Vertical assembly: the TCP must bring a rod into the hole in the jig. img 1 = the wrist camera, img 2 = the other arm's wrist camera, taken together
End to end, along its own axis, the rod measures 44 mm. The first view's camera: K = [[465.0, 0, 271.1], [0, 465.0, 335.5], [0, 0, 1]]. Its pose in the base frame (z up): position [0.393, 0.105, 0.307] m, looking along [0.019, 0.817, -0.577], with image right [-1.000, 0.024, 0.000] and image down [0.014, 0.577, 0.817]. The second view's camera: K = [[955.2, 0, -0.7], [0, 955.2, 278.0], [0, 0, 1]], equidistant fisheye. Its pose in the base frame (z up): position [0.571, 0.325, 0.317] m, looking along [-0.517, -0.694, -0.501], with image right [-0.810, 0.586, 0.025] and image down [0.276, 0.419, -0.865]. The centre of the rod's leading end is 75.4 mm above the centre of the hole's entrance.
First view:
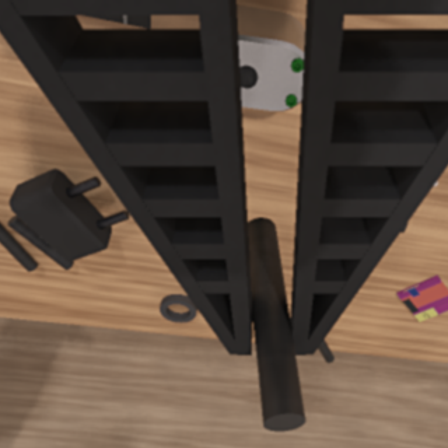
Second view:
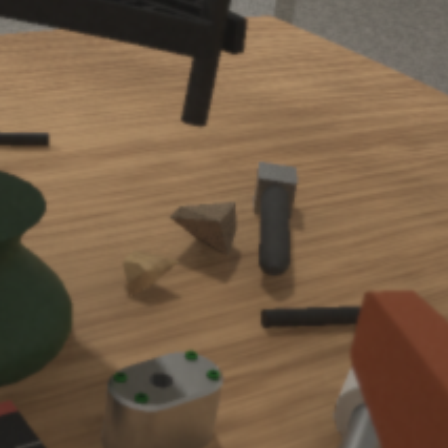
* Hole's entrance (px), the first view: (246, 77)
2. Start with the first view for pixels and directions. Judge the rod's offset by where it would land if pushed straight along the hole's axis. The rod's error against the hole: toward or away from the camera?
Toward
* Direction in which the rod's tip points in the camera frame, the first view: [-0.10, -0.82, 0.56]
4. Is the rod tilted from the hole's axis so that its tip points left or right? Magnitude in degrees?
6° left
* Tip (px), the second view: (193, 122)
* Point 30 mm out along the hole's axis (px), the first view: (243, 131)
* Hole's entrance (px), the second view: (161, 380)
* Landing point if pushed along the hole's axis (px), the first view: (263, 58)
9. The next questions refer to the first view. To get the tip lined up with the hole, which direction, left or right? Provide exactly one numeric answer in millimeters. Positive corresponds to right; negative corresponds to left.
-5.0
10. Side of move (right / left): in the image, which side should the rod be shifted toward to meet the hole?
Left
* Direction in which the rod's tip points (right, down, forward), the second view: [-0.12, 0.88, 0.46]
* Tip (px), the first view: (260, 229)
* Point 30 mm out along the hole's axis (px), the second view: (174, 290)
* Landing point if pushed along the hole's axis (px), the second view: (162, 365)
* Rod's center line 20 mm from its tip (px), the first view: (269, 305)
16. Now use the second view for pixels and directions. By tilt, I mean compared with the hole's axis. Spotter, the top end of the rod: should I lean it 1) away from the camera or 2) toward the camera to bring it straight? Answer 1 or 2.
2
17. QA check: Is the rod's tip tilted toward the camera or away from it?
The tip is tilted 4° toward the camera.
